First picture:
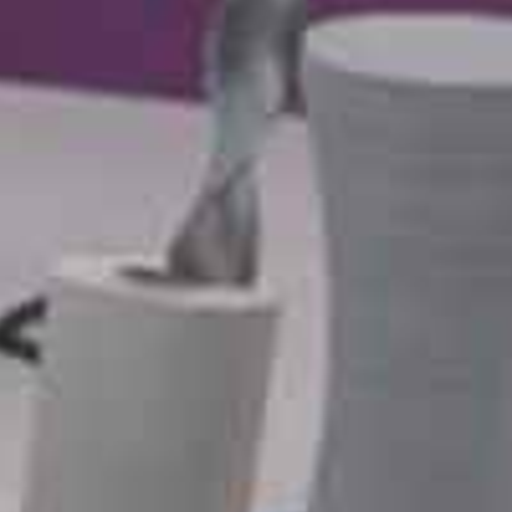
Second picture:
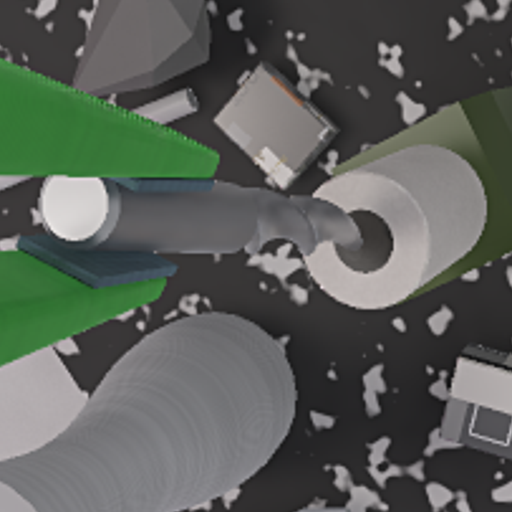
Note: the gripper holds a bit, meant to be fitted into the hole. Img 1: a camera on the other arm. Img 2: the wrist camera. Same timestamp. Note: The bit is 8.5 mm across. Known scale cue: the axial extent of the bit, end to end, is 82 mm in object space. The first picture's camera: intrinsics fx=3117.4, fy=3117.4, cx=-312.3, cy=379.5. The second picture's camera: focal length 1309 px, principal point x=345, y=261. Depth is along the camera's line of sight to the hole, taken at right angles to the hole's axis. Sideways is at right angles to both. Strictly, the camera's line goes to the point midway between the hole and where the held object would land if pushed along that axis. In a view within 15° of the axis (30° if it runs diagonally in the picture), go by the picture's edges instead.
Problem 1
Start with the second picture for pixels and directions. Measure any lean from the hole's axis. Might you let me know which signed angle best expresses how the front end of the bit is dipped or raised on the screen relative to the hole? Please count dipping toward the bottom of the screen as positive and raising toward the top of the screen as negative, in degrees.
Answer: +9°
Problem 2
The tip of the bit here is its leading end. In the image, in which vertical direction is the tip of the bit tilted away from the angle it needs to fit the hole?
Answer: Down
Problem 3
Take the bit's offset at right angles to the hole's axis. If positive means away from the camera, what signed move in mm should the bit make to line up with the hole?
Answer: -2.1 mm
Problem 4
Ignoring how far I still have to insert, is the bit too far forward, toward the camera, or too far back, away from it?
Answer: It's too far back.
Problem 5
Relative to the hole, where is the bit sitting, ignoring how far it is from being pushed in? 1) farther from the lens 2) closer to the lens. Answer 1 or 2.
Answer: 1
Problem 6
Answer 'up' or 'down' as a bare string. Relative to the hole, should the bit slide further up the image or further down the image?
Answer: down
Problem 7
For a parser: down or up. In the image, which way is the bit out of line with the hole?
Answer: up
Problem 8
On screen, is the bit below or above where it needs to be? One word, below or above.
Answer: above
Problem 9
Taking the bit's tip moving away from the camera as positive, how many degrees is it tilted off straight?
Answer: 10°
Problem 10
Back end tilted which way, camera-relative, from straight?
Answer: Toward the camera.
